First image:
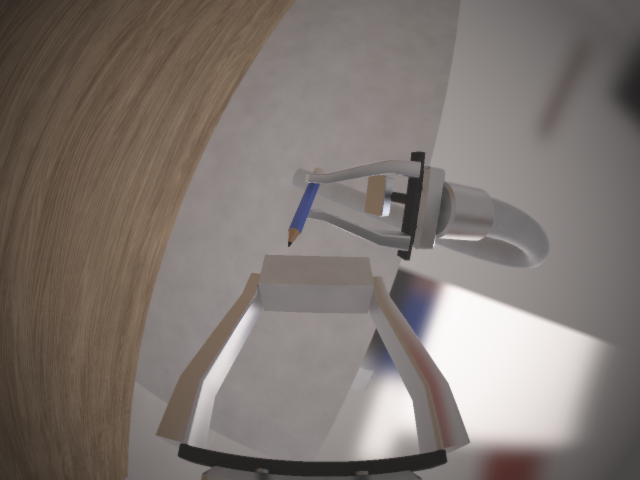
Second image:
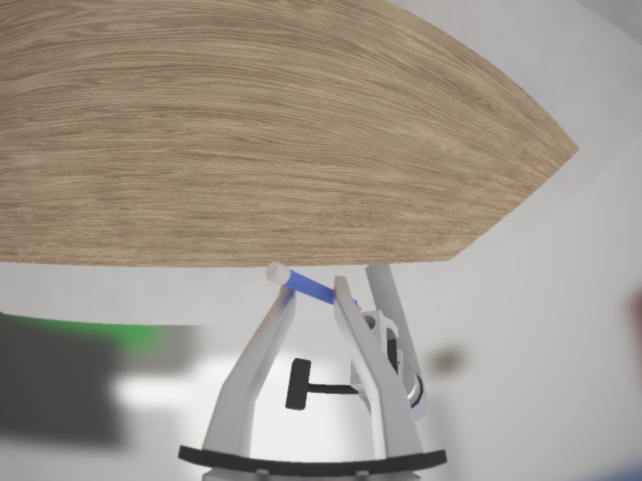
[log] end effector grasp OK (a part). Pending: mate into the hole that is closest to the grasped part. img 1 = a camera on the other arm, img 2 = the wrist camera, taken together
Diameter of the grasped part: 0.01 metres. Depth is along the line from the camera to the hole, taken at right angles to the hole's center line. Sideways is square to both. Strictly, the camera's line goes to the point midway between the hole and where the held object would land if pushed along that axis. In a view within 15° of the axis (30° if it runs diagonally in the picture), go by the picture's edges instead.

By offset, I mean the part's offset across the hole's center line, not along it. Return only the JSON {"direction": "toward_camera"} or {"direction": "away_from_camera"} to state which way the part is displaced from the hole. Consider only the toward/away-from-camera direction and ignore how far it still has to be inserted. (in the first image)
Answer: {"direction": "away_from_camera"}
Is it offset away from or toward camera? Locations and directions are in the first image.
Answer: Away
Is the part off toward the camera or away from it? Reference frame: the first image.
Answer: away
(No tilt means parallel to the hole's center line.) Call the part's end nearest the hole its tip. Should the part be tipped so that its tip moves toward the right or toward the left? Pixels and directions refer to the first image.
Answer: Its tip should move toward the right.
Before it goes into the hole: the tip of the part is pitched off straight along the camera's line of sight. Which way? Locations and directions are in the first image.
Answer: Away from the lens
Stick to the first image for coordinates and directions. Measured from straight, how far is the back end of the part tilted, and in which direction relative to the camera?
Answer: 15°, toward the camera
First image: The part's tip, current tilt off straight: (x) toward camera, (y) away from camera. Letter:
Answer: y
